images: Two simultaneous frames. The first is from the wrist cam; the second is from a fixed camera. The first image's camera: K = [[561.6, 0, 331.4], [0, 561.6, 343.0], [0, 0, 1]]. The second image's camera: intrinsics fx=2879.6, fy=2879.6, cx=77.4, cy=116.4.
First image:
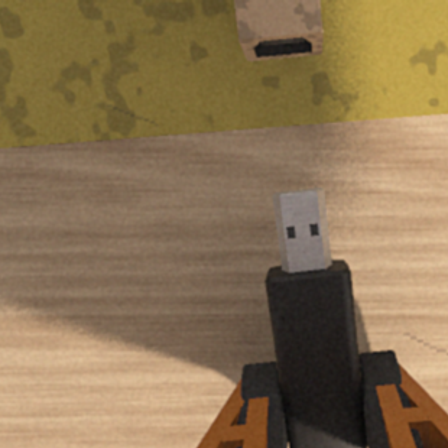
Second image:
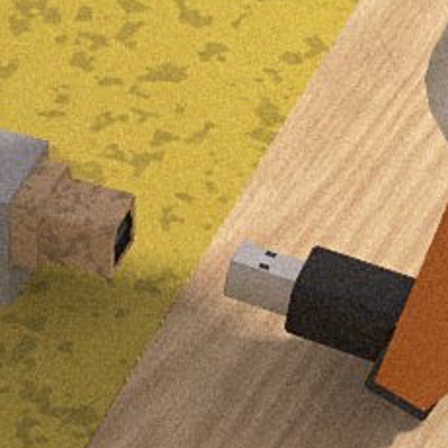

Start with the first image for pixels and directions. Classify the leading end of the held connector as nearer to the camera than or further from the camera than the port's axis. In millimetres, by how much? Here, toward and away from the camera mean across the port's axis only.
0.0 mm
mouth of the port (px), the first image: (283,47)
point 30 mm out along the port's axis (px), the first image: (304,253)
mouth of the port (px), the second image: (123,236)
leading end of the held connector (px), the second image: (233,265)
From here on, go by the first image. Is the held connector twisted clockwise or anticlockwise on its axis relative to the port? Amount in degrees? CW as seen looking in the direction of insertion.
1° clockwise
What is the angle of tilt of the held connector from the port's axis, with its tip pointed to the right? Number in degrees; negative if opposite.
-1
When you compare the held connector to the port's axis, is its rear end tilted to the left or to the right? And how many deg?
1° right
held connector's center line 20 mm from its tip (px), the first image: (312,315)
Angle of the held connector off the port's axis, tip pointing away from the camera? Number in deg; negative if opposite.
-5
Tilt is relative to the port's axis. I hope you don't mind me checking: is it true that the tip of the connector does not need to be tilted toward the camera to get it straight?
Yes
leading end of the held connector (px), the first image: (298,191)
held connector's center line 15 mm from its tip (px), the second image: (315,293)
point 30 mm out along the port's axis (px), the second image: (286,280)
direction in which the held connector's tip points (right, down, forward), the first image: [-0.10, -0.95, -0.31]
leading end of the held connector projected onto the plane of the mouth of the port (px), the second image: (123,236)
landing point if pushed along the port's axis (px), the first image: (283,47)
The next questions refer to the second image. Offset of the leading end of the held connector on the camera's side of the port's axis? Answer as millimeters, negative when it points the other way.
0.0
